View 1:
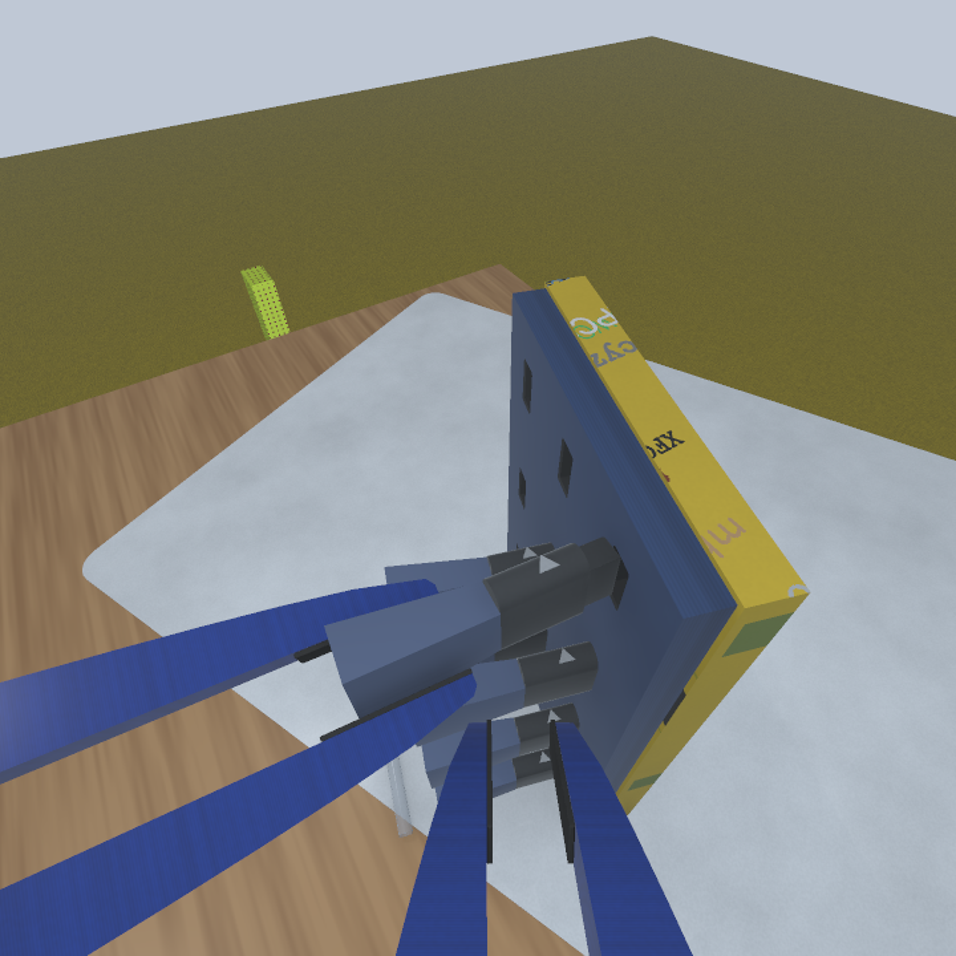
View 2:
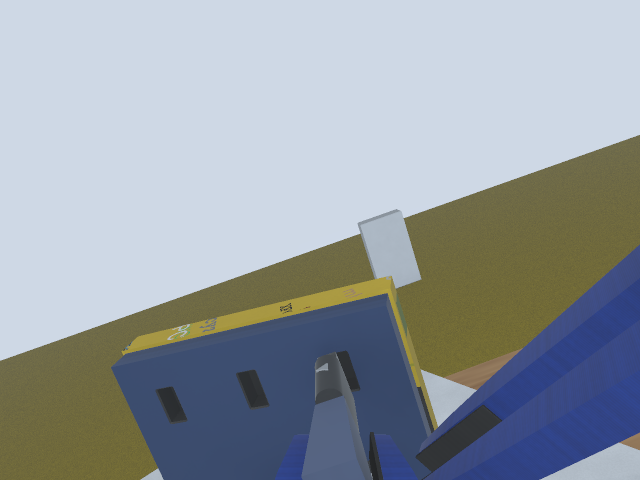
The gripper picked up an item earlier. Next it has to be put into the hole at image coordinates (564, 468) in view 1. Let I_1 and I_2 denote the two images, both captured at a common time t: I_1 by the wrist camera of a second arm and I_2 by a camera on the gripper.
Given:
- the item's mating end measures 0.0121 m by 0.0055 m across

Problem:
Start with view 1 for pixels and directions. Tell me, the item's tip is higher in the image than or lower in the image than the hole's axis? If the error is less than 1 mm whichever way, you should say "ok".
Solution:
lower

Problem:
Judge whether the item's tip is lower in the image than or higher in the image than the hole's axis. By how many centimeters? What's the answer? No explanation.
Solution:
2.12 cm lower

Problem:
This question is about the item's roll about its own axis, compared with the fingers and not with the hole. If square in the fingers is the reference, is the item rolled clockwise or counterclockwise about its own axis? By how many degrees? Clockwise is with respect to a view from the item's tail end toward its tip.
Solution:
21° counterclockwise

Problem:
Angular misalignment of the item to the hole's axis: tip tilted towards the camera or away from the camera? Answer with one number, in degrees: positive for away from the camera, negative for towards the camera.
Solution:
7

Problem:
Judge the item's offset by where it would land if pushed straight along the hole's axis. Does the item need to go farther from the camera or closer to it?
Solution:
Farther from the camera, by 16.8 mm.

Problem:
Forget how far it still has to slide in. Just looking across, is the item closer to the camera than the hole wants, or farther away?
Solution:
closer

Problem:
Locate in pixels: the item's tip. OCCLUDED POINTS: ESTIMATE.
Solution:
(608, 565)

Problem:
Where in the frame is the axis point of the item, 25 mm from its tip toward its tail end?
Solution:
(489, 617)

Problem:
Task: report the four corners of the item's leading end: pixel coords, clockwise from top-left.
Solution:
(604, 537), (621, 557), (612, 592), (597, 572)

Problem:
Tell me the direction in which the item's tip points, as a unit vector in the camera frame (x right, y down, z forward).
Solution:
[0.90, -0.33, 0.27]

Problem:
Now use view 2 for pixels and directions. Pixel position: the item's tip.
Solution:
(333, 371)

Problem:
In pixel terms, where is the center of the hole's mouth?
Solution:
(252, 389)

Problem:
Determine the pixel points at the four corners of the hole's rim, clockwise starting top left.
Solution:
(237, 374), (254, 370), (268, 405), (251, 408)

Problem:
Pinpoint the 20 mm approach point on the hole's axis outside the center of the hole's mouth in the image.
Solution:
(230, 433)

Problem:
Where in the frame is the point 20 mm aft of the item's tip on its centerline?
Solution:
(337, 410)

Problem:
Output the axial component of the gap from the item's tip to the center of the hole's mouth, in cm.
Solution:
0.07

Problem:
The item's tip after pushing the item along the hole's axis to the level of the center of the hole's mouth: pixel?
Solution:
(334, 370)

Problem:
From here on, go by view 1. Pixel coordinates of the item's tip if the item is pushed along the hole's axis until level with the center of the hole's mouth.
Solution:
(612, 564)

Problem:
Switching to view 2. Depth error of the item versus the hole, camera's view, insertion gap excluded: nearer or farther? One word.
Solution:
nearer

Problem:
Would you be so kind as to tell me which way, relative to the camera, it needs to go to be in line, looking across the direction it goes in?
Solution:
Away from the camera
